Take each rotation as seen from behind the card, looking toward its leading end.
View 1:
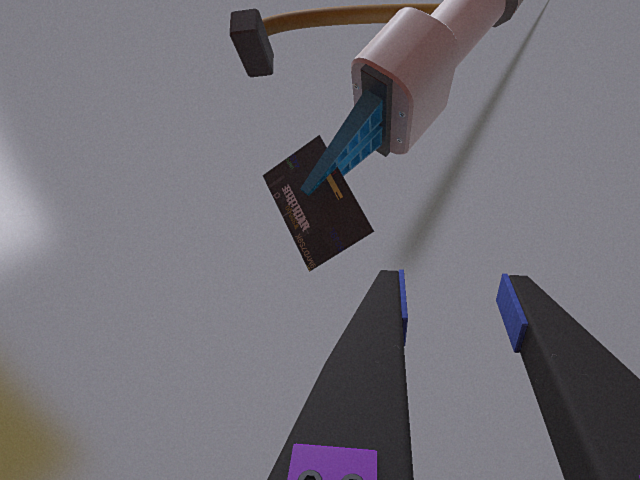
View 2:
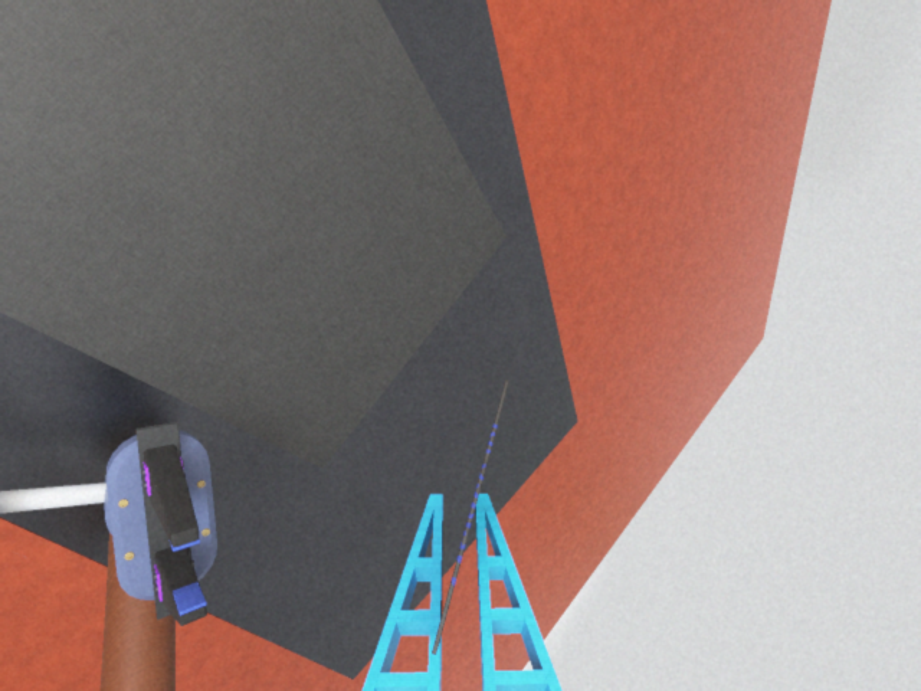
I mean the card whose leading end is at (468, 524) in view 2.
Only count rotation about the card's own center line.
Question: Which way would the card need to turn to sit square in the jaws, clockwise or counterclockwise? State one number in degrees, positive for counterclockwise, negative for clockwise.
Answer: 17
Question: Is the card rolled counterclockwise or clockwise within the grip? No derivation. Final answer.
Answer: Clockwise
